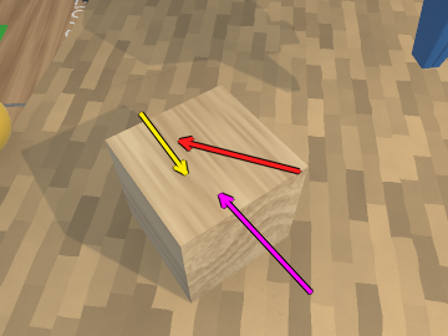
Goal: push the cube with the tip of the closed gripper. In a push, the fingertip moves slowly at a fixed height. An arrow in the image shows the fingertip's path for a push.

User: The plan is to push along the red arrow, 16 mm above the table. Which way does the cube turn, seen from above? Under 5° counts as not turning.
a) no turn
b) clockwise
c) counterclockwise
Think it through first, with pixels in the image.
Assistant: The push goes from [298, 171] to [180, 141].
In the image, it goes mostly left.
The center of mass is at [206, 193]. Projected to the push's height, it's at [207, 209].
The push's line passes above the center of mass.
Pushing left, above the center of mass, turns it counterclockwise.
Answer: c
